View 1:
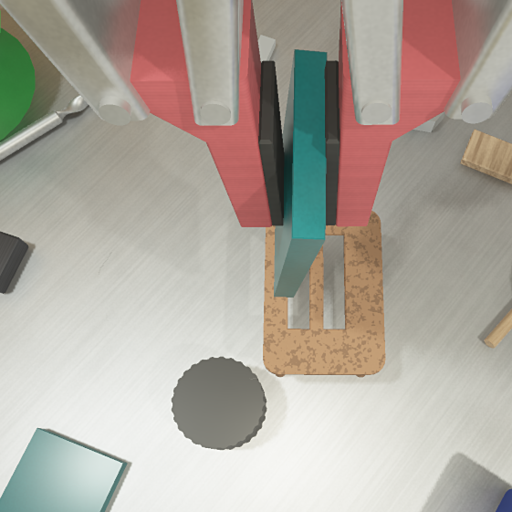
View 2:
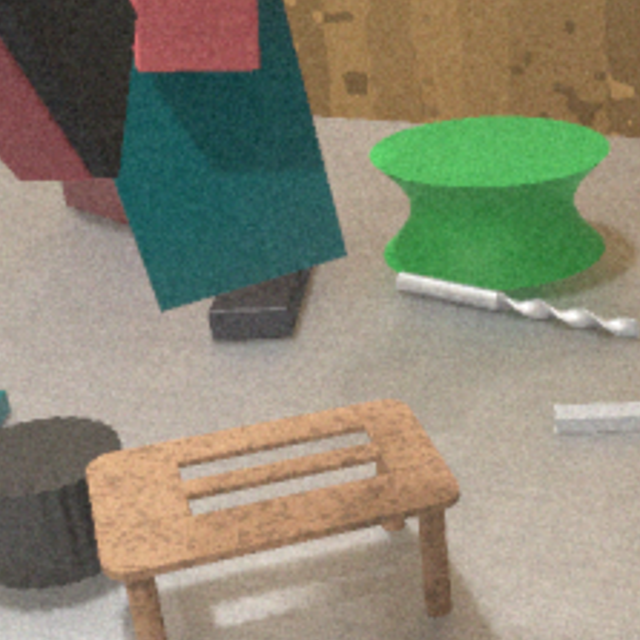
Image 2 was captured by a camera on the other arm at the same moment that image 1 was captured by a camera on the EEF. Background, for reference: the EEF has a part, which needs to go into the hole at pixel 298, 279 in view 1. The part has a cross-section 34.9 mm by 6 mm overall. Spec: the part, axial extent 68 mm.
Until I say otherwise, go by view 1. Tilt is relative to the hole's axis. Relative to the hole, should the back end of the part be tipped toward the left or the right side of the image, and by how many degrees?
Toward the left side, 5 degrees
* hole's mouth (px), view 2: (276, 450)
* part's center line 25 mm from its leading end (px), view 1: (290, 215)
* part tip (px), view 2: (252, 277)
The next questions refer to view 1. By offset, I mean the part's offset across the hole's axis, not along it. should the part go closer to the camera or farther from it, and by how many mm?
closer to the camera, 0.8 mm
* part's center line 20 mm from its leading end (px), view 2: (222, 178)
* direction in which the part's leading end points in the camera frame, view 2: [0.13, 0.80, 0.59]
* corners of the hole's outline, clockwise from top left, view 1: (288, 232), (309, 233), (309, 328), (287, 328)
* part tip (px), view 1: (284, 240)
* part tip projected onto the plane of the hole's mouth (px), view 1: (286, 277)
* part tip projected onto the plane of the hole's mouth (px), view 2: (275, 438)
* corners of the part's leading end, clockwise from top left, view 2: (156, 298), (339, 243), (347, 256), (161, 313)
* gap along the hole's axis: 33.9 mm
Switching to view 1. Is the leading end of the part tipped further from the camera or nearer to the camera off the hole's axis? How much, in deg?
further, 9°
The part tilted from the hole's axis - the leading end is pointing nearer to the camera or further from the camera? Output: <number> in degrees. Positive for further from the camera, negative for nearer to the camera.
9
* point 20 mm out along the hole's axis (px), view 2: (263, 356)
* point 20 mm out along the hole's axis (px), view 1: (299, 259)
